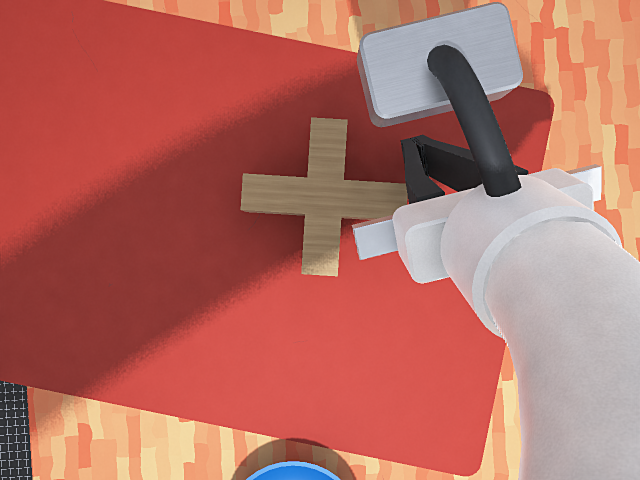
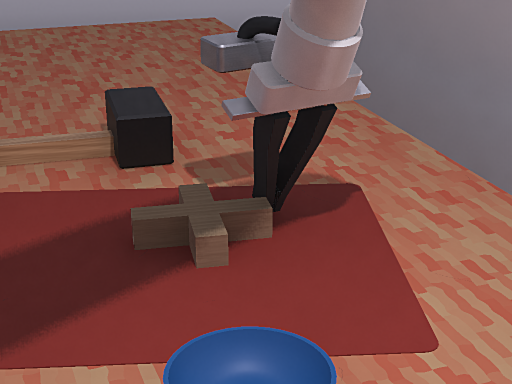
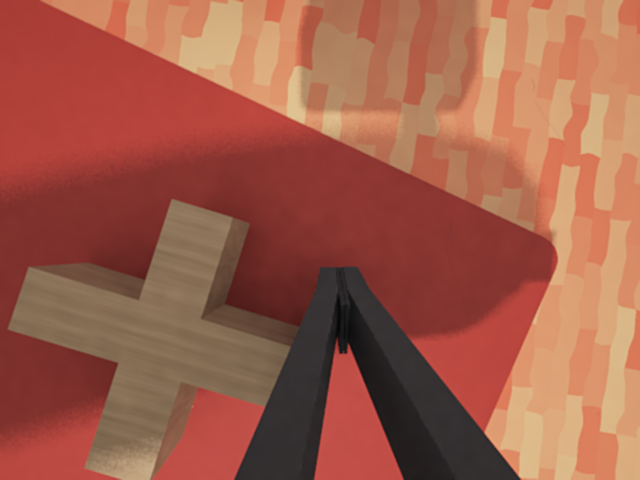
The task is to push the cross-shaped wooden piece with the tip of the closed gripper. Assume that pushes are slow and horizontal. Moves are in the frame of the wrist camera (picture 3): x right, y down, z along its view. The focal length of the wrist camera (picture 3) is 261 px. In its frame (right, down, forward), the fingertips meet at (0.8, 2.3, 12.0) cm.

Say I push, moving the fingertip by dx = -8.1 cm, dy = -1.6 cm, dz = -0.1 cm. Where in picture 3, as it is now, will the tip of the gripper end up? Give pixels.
(161, 254)

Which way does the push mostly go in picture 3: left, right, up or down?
left

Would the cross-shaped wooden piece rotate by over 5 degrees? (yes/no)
yes

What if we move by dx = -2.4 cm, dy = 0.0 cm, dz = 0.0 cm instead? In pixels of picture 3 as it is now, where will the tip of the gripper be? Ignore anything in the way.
(287, 289)

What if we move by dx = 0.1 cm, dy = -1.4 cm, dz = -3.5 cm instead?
(349, 267)

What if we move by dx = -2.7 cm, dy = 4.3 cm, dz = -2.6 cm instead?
(269, 421)
